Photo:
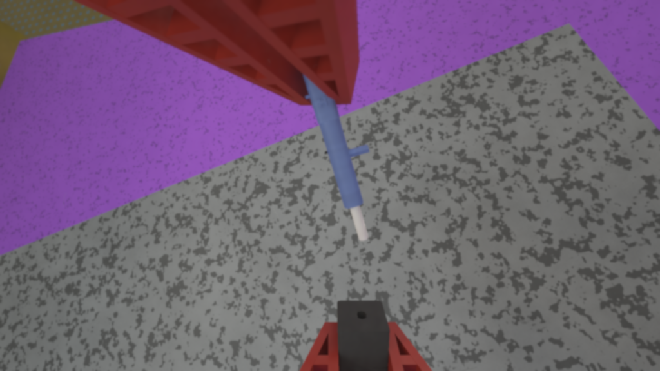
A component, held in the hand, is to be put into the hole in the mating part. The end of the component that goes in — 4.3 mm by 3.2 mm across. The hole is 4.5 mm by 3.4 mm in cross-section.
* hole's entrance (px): [361, 314]
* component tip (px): [363, 237]
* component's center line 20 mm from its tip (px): [347, 183]
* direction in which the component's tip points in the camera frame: [0.29, 0.92, 0.26]
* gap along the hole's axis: 30.0 mm
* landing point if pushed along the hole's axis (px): [361, 317]
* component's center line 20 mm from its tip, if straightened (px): [365, 179]
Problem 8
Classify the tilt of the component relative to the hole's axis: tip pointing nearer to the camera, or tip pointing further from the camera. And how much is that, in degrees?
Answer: 7° further
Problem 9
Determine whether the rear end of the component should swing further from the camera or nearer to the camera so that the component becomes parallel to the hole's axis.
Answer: further
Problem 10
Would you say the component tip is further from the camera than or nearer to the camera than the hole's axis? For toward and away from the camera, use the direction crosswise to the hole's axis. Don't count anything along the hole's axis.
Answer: nearer
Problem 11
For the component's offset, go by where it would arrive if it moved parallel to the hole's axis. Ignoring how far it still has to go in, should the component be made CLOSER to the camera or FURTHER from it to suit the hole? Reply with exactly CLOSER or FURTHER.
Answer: FURTHER
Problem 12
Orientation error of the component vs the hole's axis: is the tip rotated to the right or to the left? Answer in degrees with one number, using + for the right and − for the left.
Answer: 16
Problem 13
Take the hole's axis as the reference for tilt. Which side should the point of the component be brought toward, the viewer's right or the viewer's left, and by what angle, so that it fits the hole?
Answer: The viewer's left, 16°
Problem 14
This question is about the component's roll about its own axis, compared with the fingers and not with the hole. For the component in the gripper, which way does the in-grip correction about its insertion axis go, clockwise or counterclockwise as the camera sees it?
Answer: clockwise
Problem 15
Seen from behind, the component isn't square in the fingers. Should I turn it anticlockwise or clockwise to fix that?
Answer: clockwise
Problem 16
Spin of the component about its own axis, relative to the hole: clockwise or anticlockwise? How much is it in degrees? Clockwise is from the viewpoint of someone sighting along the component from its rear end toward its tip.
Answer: Unclear from this view: probably between 28° clockwise and 5° anticlockwise. I'd look again from closer, or from another side.
